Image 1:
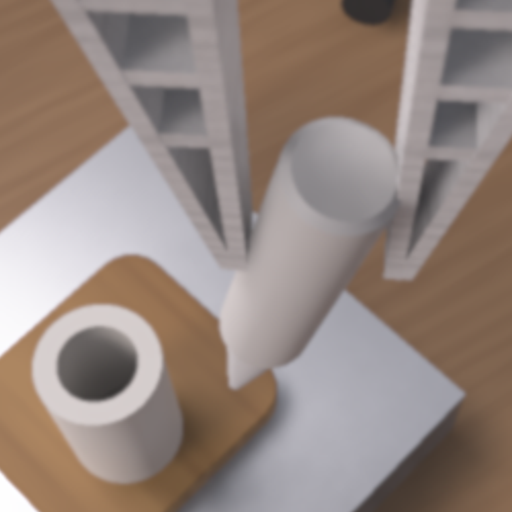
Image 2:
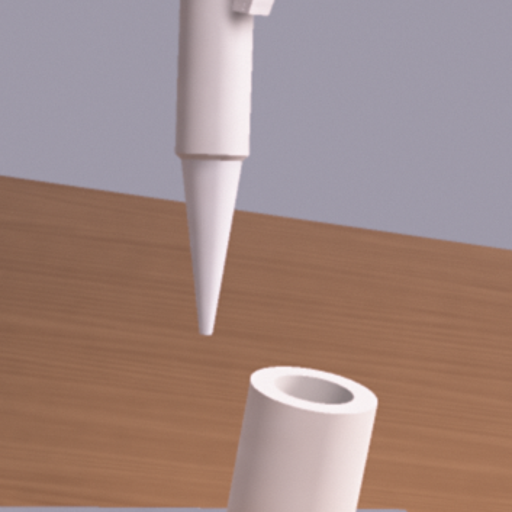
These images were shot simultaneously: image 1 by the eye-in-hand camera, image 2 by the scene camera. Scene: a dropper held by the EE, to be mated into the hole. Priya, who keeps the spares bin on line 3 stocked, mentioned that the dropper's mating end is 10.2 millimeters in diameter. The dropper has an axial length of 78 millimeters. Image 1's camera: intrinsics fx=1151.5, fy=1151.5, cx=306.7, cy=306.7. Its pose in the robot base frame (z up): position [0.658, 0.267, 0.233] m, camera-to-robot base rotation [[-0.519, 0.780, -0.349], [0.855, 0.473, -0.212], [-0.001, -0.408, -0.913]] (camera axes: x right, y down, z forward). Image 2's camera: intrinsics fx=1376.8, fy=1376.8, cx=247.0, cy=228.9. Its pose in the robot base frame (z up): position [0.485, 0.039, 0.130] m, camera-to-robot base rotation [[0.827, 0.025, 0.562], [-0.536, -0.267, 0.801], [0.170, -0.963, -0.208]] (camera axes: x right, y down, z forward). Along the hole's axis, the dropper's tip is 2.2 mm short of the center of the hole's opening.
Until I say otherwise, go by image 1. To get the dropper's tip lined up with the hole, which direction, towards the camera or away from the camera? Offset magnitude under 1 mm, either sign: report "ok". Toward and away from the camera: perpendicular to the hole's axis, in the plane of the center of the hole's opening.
away

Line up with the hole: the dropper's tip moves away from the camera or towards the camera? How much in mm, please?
11.2 mm away

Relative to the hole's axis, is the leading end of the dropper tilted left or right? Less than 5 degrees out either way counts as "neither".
left

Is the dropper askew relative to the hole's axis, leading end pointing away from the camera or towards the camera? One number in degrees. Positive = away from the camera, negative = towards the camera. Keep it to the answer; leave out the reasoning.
9

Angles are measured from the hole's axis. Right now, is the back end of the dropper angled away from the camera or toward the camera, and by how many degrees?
Toward the camera, 9 degrees
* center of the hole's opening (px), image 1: (97, 363)
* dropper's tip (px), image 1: (235, 382)
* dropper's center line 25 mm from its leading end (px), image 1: (259, 335)
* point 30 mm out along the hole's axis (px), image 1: (60, 283)
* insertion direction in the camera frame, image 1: [0.00, 0.41, 0.91]
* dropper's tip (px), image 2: (205, 333)
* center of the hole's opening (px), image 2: (313, 389)
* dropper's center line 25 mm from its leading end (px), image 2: (210, 186)
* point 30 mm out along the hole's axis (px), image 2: (348, 208)
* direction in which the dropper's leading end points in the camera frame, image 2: [-0.03, 1.00, 0.05]
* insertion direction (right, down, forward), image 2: [-0.17, 0.96, 0.21]
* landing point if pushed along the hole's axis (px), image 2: (203, 346)
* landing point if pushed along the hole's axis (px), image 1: (236, 387)
